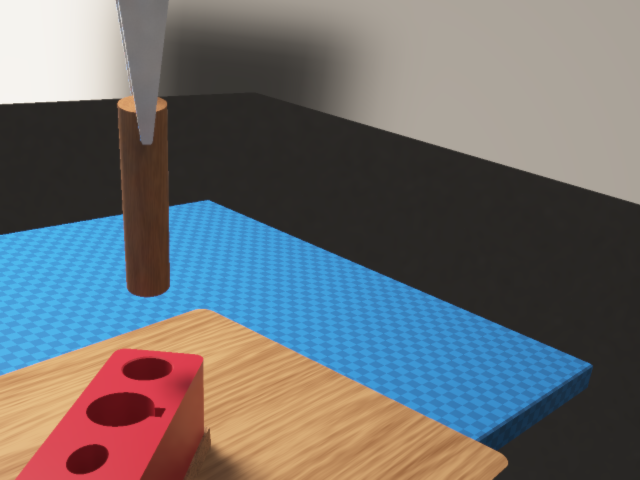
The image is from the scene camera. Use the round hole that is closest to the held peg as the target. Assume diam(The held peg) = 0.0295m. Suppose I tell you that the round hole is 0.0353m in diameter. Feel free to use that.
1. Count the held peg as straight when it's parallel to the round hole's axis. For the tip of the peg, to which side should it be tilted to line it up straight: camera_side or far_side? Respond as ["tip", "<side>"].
["tip", "camera_side"]

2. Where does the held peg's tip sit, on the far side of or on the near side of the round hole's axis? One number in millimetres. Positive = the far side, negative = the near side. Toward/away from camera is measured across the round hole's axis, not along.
-1.7

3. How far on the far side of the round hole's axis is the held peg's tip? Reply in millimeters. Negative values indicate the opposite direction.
-1.7

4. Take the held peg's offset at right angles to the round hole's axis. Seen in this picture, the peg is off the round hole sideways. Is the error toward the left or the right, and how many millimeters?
Toward the right, 2.3 mm

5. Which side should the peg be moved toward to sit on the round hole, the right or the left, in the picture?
left
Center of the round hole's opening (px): x=147, y=368
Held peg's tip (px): x=148, y=285
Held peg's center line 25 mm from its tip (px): x=147, y=254
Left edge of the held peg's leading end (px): x=126, y=286
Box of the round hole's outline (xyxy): [122, 356, 172, 379]
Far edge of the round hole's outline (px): x=147, y=356
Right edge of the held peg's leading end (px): x=170, y=284
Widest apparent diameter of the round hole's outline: 50 px
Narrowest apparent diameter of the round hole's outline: 23 px
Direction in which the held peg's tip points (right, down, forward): [-0.08, 0.86, 0.50]
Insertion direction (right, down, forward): [-0.04, 0.95, 0.32]
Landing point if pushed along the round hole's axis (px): x=151, y=368
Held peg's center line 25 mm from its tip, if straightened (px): x=147, y=251
